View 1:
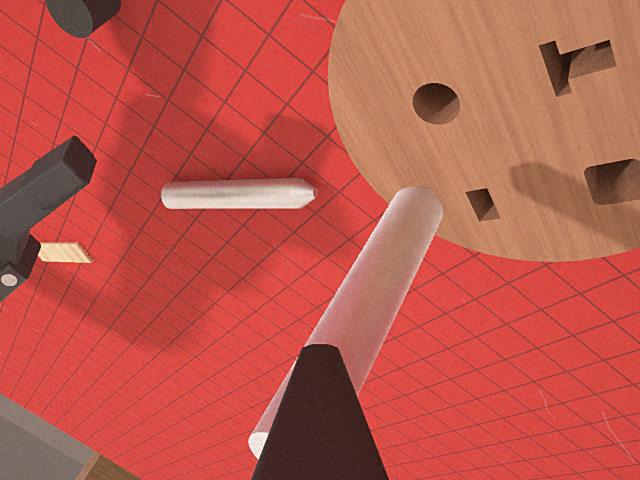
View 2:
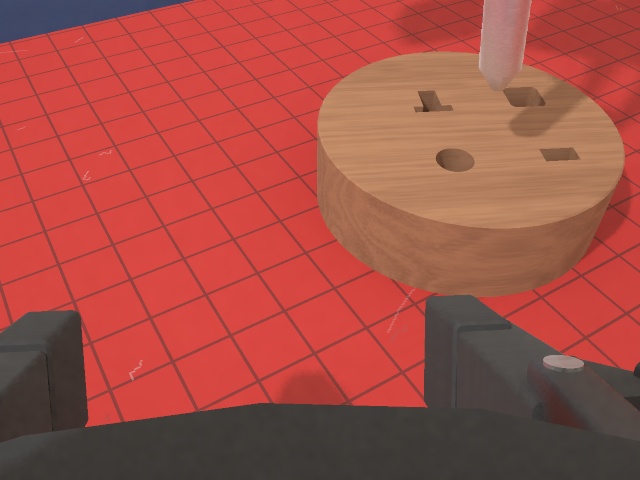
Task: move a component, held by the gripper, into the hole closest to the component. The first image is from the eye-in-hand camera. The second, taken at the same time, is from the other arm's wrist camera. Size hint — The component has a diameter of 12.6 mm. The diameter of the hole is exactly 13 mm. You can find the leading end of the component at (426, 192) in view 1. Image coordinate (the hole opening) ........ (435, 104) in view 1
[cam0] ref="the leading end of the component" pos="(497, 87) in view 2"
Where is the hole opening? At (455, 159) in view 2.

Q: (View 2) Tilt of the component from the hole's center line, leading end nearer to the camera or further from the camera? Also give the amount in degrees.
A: further, 3 degrees

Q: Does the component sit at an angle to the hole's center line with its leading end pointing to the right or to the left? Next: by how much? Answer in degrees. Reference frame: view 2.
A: right, 6 degrees

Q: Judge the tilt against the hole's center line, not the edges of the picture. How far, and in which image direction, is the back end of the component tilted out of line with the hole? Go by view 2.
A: 6° to the left

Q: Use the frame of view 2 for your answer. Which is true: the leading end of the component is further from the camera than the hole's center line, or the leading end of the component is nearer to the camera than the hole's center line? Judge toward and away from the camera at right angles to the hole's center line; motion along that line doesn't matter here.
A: further

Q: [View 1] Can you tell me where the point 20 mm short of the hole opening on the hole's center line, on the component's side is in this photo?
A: (417, 147)

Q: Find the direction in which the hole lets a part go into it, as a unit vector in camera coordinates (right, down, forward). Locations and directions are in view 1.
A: [0.36, -0.69, 0.63]

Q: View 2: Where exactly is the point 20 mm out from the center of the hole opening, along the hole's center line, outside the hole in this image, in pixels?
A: (465, 108)

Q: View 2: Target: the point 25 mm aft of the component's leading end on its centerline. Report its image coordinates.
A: (506, 10)

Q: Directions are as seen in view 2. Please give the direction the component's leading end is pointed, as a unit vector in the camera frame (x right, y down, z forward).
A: [0.10, 0.70, 0.71]

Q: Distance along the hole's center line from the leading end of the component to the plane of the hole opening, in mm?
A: 26.8 mm

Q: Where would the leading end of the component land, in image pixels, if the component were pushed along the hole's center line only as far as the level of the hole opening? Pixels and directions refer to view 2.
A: (480, 157)

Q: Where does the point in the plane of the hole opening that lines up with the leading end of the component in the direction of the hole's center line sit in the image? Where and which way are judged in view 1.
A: (450, 130)
